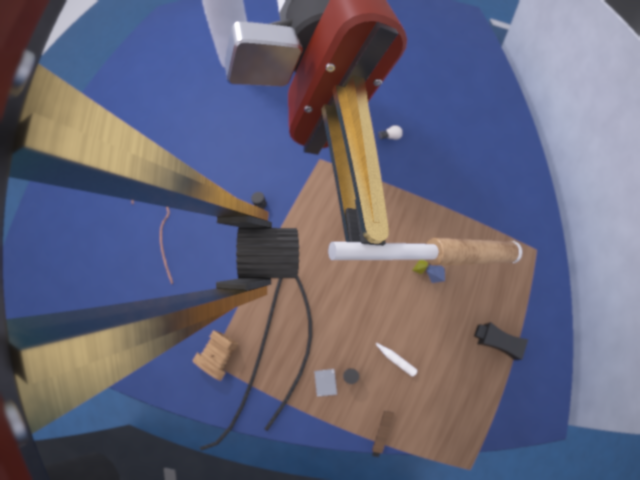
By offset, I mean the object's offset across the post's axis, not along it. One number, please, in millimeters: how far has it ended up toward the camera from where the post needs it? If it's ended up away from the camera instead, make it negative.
+2.5 mm

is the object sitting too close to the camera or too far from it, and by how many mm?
too close to the camera, 2.5 mm

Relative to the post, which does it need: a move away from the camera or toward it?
away

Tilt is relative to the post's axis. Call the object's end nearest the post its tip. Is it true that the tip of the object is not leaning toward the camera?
No

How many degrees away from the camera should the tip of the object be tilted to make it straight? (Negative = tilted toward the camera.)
12°

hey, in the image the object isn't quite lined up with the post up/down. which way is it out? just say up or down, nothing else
down
